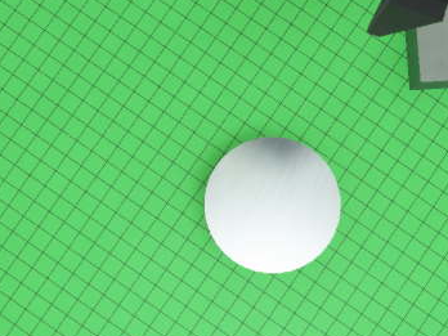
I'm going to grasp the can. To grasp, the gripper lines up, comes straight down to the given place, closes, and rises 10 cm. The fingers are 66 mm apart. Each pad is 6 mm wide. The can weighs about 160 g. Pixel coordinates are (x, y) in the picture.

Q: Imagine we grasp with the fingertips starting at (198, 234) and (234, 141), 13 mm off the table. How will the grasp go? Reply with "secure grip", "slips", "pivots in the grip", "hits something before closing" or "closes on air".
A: slips
